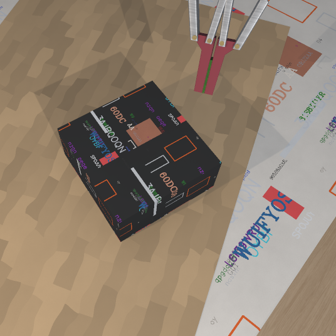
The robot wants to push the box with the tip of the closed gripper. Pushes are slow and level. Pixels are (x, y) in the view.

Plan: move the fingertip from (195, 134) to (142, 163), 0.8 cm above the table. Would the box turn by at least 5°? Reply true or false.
false
